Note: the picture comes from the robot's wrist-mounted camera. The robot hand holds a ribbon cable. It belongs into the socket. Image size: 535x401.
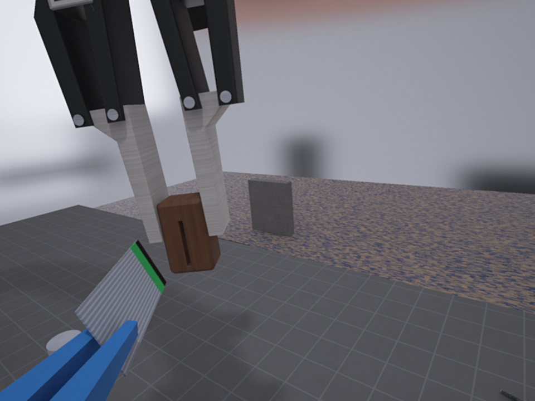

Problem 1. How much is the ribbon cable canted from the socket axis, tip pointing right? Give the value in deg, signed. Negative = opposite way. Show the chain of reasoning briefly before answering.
Tip at (151, 261)
50 mm back along its center line: (107, 335)
If it were straight, that would be at (74, 344)
The difference has a component of 31.9 px right
At about 3.71 px/mm, that's 31.9 / 3.71 = 8.6 mm
Its tail end leans asin(8.6 / 50) = 10° that way, so its tip points left
Answer: -10
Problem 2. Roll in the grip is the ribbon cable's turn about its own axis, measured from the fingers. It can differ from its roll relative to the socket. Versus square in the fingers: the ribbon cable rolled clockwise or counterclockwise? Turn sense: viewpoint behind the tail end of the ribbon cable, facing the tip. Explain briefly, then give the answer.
Across its tip, its midline runs from (137, 240) to (165, 282)
Square in the fingers, that would run from (151, 236) to (151, 285)
So it's rolled about 32° counterclockwise
Answer: Counterclockwise
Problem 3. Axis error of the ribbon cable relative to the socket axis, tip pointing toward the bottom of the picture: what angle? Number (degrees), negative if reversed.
3
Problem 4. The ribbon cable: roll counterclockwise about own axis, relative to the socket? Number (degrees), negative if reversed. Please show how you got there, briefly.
Across its tip, its midline runs from (137, 240) to (165, 282)
Matched to the socket, that would run from (146, 237) to (157, 285)
So it's rolled about 20° counterclockwise
Answer: 20
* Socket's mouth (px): (184, 244)
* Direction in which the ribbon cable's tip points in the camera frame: [-0.12, -0.21, 0.97]
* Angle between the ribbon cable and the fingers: 13 degrees
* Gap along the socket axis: 20.2 mm
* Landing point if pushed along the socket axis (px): (169, 242)
